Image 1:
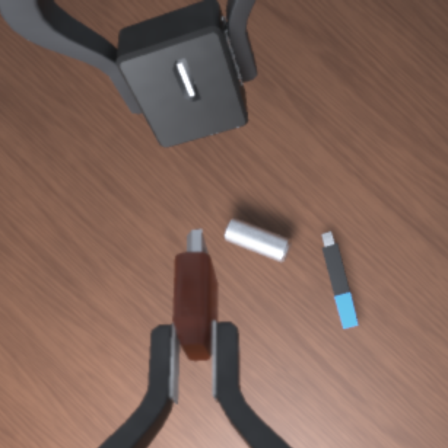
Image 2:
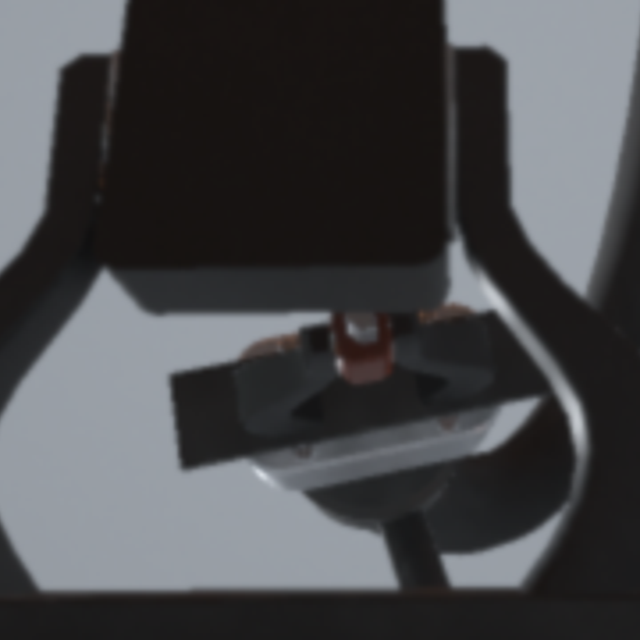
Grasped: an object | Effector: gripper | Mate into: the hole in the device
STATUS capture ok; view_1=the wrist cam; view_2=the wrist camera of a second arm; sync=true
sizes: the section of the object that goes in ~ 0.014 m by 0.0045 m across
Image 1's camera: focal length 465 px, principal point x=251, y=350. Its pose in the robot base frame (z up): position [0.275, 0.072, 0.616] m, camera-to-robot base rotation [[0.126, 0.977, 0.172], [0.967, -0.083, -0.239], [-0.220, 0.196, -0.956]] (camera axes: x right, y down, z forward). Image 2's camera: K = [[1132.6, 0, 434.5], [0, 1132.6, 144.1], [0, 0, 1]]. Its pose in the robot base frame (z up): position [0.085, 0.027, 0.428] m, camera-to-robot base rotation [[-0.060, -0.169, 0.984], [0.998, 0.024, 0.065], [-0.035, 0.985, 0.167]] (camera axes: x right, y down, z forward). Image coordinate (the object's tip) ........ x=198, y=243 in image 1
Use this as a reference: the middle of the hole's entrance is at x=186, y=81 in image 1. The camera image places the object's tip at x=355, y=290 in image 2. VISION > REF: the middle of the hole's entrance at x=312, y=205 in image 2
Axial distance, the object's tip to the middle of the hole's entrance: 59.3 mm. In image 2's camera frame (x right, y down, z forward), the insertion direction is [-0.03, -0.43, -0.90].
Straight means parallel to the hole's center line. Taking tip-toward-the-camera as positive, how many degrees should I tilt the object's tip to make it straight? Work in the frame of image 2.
-5 degrees
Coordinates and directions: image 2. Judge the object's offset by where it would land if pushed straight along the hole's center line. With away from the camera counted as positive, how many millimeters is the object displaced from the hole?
9.3 mm
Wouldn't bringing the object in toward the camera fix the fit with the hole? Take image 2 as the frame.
Yes
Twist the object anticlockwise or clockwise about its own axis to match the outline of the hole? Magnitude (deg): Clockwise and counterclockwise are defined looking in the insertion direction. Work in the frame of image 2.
11° anticlockwise
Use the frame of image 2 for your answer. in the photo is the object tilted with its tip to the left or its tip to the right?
right
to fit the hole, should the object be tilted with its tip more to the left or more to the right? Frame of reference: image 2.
left
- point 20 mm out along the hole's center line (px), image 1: x=186, y=123
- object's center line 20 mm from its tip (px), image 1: x=197, y=304
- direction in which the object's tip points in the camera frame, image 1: [-0.03, -0.93, 0.36]
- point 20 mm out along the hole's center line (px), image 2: x=331, y=264
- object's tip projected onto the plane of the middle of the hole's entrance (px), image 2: x=308, y=131
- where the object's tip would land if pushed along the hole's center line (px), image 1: x=194, y=107
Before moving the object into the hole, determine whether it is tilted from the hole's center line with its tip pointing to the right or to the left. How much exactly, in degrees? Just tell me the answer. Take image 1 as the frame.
2° right
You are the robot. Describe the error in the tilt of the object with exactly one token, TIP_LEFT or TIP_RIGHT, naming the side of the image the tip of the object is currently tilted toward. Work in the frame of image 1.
TIP_RIGHT
